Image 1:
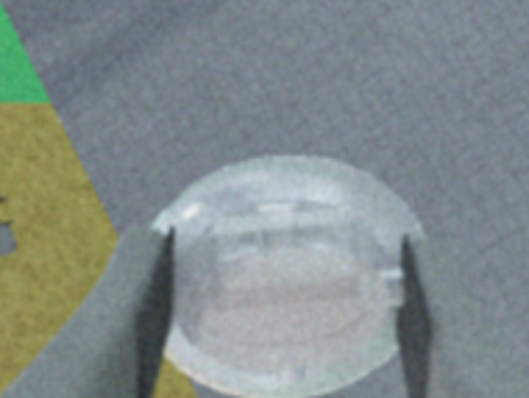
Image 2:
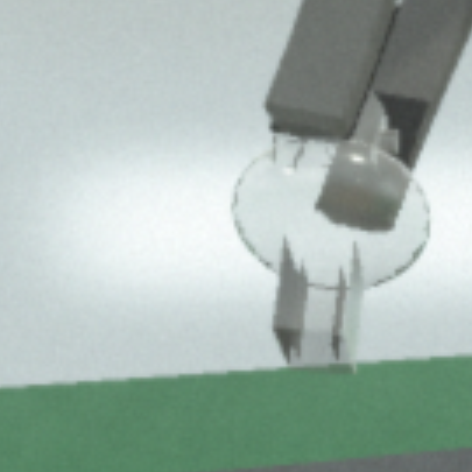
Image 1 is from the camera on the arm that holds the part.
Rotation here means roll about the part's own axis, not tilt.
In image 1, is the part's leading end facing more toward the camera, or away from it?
away
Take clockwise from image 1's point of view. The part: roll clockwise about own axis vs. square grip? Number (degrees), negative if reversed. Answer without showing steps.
-7
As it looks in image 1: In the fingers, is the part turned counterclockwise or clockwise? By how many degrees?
counterclockwise, 7 degrees
